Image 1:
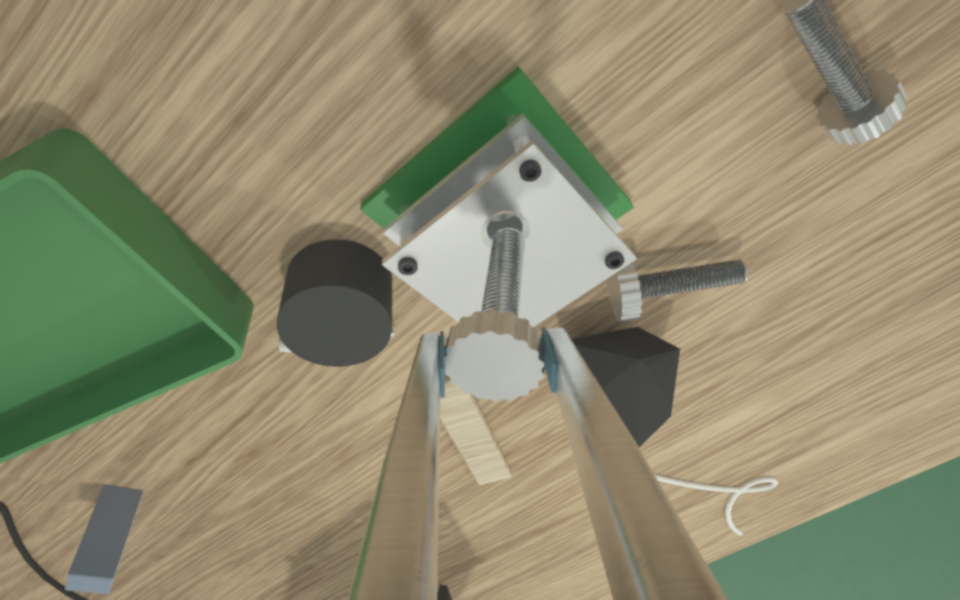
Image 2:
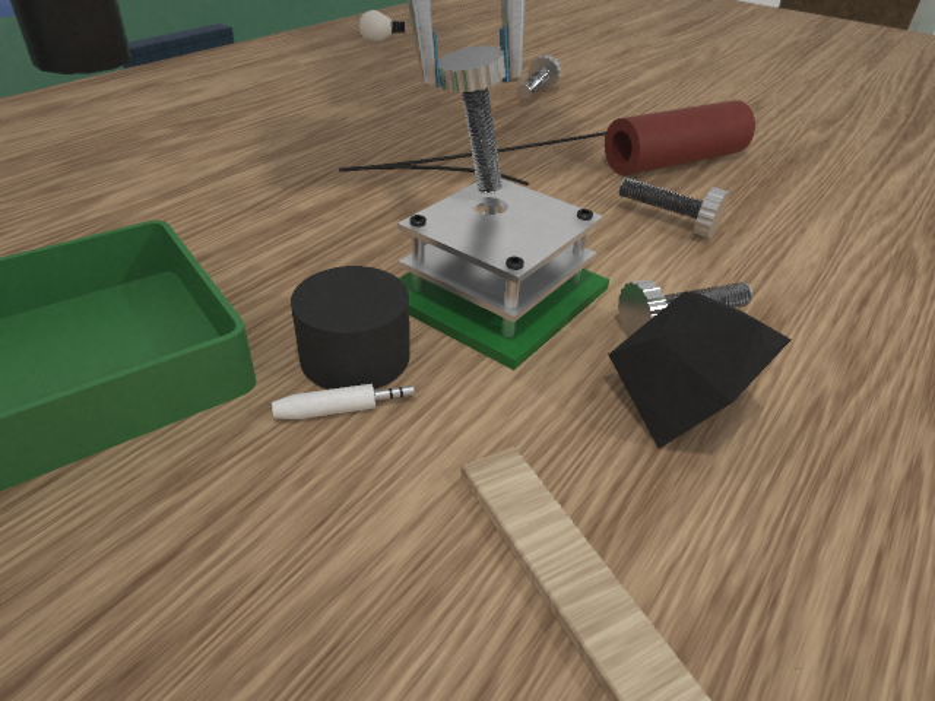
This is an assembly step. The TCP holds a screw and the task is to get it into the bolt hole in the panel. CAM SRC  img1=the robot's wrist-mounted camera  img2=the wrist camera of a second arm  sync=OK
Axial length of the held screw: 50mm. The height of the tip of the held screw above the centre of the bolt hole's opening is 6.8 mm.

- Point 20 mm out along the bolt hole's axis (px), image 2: [492, 158]
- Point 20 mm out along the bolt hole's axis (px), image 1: [514, 273]
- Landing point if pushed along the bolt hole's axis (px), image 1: [505, 227]
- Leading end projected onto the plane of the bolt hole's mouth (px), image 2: [488, 204]

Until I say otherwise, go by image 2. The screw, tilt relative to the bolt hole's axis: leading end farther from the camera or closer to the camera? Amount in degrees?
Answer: Farther, 3°

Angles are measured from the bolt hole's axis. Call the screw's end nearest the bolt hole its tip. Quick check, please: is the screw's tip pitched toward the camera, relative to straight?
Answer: No
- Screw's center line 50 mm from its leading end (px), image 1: [493, 366]
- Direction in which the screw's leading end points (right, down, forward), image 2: [0.16, 0.74, 0.65]
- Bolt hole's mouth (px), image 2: [489, 205]
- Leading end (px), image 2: [490, 188]

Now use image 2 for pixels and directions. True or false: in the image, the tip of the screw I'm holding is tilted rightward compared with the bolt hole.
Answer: True
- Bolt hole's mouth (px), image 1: [505, 231]
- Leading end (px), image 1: [508, 240]

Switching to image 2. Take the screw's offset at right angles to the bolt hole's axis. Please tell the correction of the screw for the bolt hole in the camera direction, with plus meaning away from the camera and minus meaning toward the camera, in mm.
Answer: -1.5 mm

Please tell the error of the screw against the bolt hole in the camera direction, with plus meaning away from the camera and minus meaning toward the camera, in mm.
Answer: +1.5 mm
